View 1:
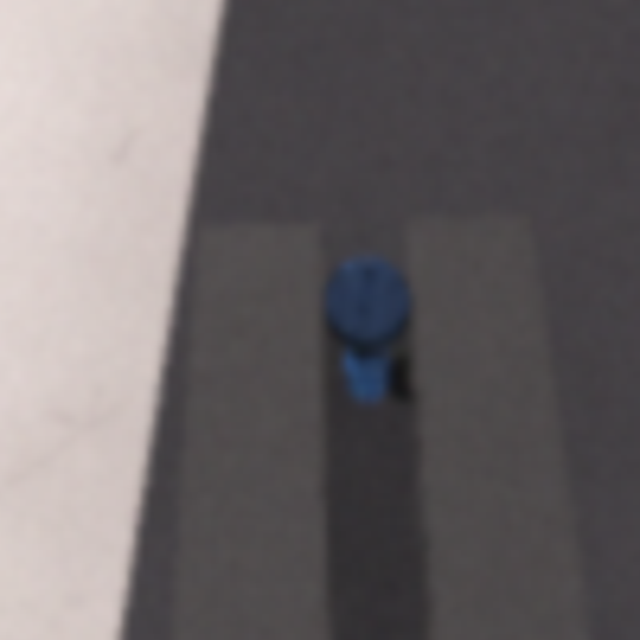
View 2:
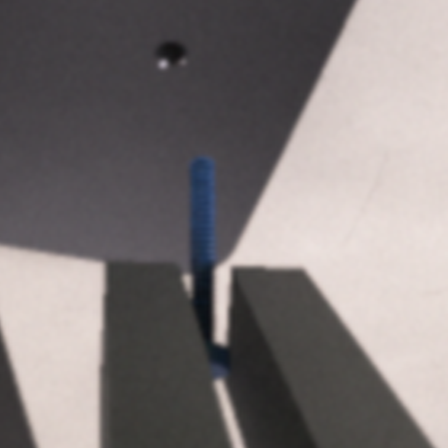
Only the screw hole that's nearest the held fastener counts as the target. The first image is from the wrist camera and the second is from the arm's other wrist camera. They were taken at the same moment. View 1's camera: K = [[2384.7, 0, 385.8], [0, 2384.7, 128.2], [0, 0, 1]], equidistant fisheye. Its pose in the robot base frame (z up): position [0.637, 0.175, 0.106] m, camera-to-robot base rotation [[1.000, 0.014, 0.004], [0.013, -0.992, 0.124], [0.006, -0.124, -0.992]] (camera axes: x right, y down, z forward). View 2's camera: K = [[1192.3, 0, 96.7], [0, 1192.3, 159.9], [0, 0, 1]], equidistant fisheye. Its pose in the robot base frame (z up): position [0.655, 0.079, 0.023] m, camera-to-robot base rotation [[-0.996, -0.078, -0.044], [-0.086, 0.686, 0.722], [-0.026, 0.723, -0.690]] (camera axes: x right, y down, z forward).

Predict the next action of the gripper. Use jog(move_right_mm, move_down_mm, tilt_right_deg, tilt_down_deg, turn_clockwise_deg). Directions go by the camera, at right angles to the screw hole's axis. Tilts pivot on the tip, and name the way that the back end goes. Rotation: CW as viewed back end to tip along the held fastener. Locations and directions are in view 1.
jog(3.2, -0.8, 0, 10, 0)
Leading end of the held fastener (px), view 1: (367, 382)
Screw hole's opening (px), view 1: (406, 377)
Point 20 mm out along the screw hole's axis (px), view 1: (410, 371)
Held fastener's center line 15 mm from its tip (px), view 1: (367, 338)
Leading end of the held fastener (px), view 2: (202, 163)
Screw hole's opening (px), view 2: (170, 54)
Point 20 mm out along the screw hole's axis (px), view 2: (174, 168)
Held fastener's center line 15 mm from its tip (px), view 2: (202, 278)
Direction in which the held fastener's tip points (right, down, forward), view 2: [0.04, -0.84, 0.55]
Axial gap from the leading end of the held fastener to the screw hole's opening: 19.6 mm
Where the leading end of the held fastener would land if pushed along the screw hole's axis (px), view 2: (196, 51)
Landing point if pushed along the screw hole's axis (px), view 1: (367, 386)

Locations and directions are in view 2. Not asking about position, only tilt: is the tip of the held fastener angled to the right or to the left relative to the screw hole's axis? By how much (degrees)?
2° right

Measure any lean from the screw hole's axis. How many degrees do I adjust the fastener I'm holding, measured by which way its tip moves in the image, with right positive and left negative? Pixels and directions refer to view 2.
-2°
